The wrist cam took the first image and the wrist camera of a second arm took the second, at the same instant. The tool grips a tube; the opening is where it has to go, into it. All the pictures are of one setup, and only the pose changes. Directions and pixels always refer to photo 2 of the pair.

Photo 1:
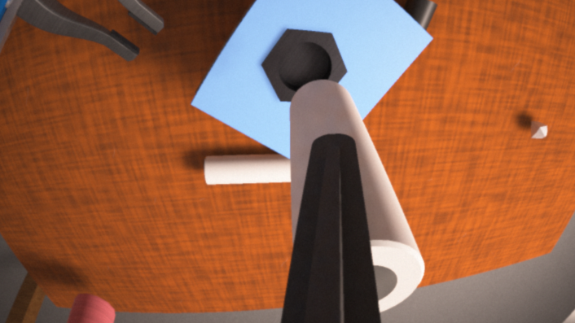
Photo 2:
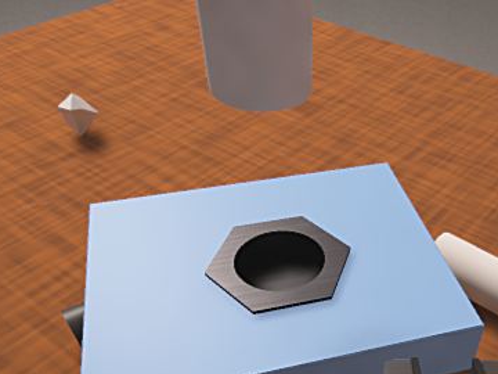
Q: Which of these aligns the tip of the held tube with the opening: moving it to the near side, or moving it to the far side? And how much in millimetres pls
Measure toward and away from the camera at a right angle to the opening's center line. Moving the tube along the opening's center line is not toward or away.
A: Near side, 2.6 mm

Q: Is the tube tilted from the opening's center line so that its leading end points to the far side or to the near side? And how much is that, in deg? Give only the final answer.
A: Far side, 2°
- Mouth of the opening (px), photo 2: [279, 259]
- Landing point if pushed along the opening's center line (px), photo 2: [281, 254]

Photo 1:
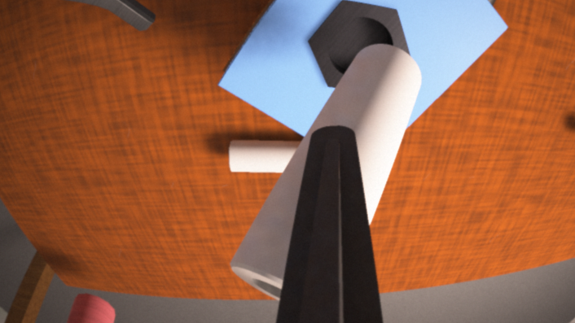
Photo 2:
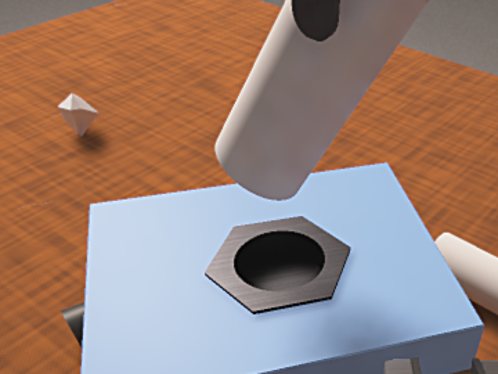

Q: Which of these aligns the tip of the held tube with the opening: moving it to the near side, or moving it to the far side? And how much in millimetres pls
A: Near side, 2.6 mm

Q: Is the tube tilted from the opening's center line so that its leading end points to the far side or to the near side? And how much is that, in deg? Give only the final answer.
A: Far side, 10°
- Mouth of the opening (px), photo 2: [279, 259]
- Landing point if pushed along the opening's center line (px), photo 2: [271, 255]

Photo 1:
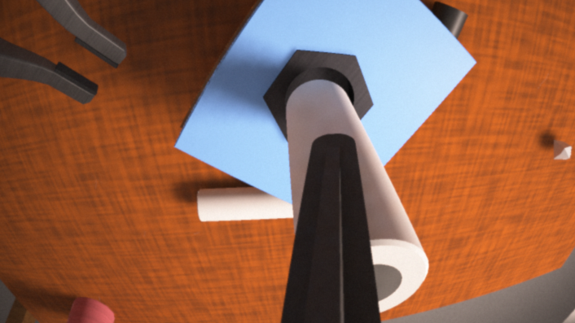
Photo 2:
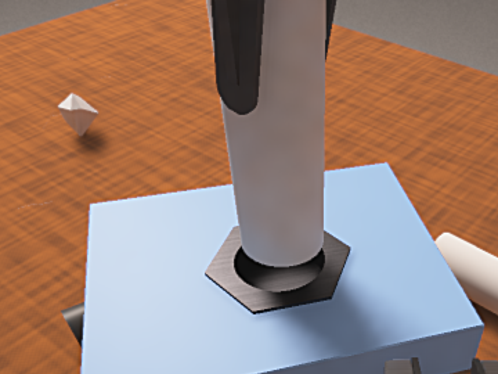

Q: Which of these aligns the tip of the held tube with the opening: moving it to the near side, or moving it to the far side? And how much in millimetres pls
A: Far side, 1.6 mm

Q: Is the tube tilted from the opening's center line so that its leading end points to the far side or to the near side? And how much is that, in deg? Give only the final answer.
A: Far side, 1°
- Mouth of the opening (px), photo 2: [279, 259]
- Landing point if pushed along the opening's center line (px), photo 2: [285, 261]

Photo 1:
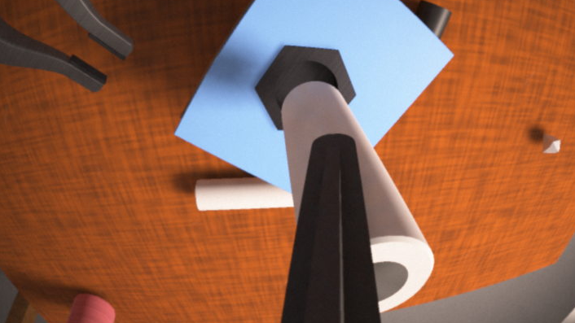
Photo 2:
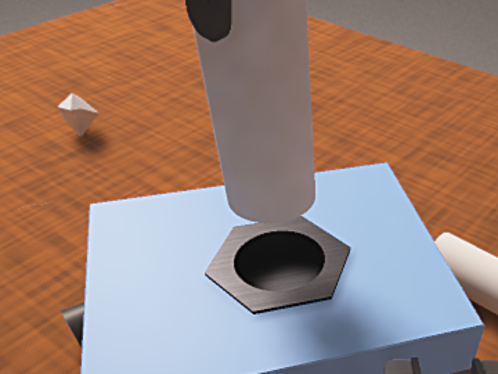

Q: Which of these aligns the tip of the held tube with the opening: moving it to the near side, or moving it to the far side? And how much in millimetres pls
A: 0.0 mm

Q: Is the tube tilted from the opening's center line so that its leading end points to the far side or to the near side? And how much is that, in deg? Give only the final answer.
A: 0°
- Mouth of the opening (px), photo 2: [279, 259]
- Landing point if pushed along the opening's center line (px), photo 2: [279, 259]
